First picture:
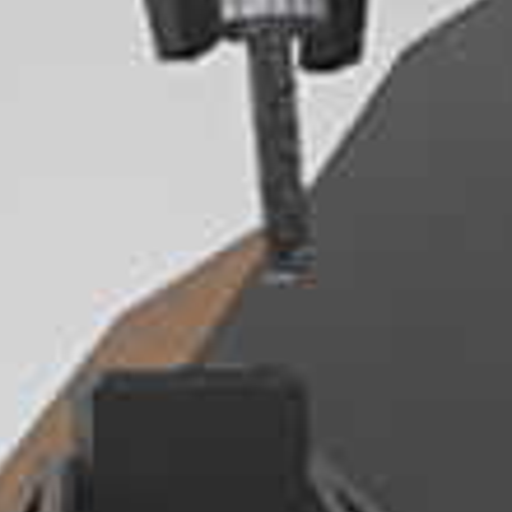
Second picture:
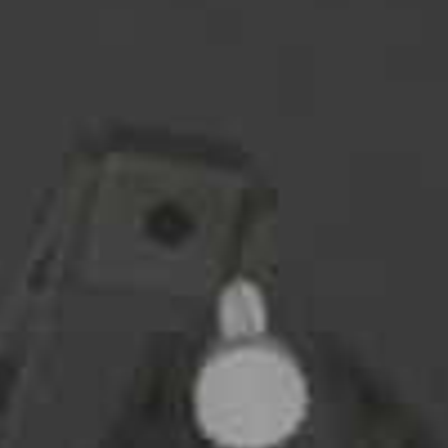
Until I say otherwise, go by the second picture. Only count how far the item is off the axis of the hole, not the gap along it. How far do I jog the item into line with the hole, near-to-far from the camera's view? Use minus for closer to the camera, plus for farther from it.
-10.3 mm
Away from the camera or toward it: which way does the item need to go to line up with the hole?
toward
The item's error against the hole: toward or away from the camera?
Away
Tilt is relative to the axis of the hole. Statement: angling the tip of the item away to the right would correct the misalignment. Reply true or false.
false
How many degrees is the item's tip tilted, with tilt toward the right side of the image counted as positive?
2.0°
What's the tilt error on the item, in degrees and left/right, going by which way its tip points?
2.0° right
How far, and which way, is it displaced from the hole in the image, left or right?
9.6 mm right
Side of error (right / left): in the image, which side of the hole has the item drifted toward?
Right
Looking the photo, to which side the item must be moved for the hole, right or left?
Left
